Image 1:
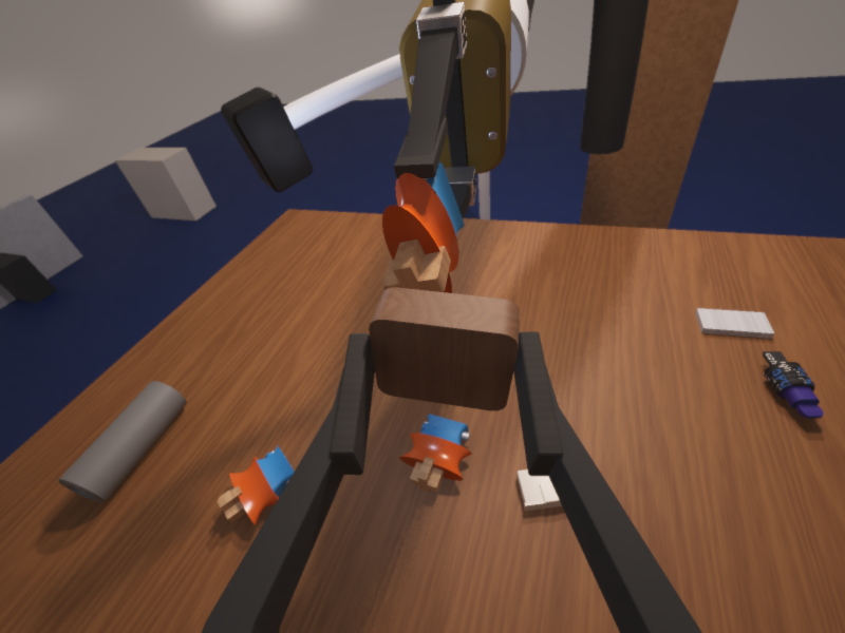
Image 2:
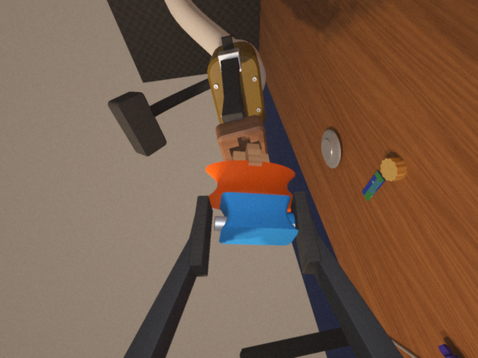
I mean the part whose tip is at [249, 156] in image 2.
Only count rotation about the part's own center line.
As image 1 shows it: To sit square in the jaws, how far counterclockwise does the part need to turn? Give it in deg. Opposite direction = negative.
-12.4

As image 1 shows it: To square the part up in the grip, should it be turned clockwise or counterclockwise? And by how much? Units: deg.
Clockwise, 12.4 degrees

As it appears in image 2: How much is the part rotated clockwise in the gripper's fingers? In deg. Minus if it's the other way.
12.4

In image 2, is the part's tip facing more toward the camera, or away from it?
Away

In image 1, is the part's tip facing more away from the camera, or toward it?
Toward
